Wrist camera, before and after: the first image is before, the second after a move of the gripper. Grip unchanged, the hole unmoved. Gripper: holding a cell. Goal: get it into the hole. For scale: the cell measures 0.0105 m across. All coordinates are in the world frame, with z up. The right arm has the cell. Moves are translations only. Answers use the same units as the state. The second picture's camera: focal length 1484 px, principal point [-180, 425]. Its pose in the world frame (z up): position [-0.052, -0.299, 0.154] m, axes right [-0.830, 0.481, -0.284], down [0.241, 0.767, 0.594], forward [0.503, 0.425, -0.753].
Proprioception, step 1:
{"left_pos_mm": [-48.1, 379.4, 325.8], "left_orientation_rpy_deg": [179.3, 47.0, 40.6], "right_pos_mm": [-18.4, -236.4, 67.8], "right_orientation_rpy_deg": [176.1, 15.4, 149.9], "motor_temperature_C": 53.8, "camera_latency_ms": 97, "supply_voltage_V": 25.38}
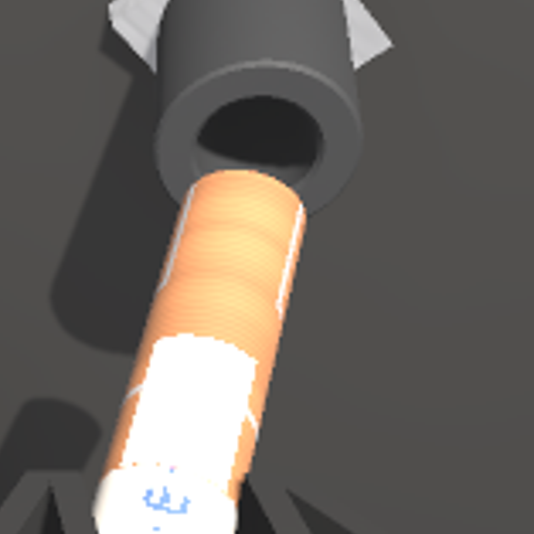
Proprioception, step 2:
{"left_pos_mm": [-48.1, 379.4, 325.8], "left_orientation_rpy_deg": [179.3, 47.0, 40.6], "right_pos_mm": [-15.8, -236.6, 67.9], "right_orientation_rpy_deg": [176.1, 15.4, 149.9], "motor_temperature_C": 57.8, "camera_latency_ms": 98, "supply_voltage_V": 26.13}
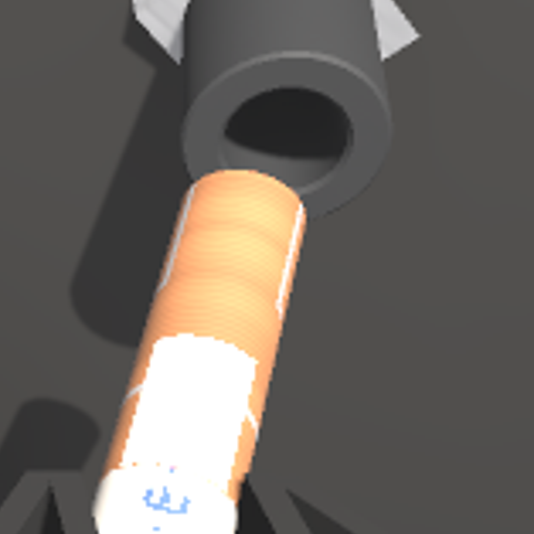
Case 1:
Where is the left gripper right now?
[-48.1, 379.4, 325.8]

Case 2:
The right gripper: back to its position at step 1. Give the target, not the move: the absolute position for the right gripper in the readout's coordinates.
[-18.4, -236.4, 67.8]

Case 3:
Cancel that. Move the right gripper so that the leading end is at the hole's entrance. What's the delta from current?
[-2.5, 1.1, -13.3]
